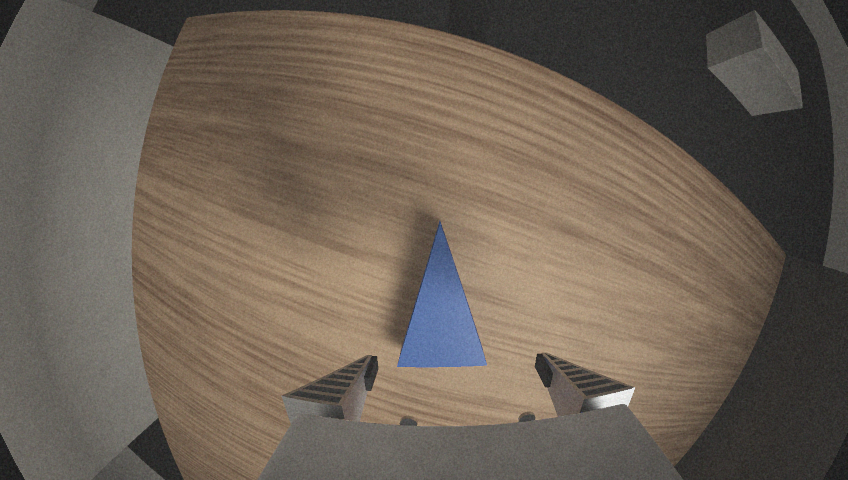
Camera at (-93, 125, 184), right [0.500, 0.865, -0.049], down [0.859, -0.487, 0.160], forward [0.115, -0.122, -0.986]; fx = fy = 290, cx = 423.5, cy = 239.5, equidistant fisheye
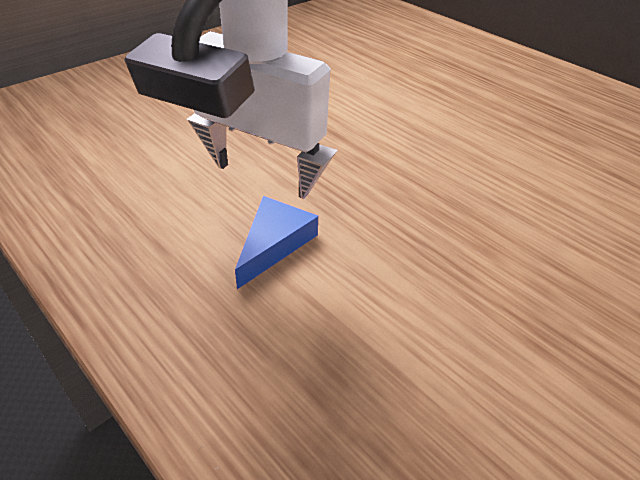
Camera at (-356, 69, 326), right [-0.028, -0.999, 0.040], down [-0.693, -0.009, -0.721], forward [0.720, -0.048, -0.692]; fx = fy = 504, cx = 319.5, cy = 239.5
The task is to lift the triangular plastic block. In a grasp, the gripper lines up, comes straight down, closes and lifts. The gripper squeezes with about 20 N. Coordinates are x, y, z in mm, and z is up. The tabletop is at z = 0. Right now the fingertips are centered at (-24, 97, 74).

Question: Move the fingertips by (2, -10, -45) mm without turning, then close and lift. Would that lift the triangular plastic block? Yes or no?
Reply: No

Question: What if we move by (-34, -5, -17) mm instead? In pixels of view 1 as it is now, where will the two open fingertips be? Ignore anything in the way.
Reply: (339, 292) and (489, 293)

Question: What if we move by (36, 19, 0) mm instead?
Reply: (453, 401) and (589, 387)

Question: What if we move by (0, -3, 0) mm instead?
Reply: (372, 364) and (529, 363)

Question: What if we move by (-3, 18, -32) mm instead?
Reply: (414, 313) and (544, 310)

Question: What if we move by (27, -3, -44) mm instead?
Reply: (411, 358) and (525, 355)

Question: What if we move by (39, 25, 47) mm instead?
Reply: (474, 477) and (642, 443)

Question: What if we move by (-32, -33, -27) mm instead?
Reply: (308, 310) and (439, 315)

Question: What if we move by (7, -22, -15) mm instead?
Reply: (357, 371) and (493, 373)
